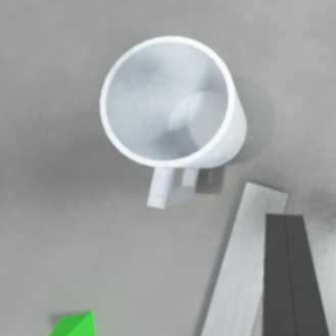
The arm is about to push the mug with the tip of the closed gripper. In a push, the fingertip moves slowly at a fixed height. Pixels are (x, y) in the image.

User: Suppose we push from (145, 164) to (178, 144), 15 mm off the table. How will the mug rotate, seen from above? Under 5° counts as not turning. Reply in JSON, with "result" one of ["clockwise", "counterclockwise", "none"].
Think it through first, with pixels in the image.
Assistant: In the image, it goes mostly right.
The center of mass is at (193, 125). Projected to the push's height, it's at (201, 130).
The push's line passes through the center of mass.
Pushing right, through the center of mass, slides it with almost no turn.
Answer: {"result": "none"}
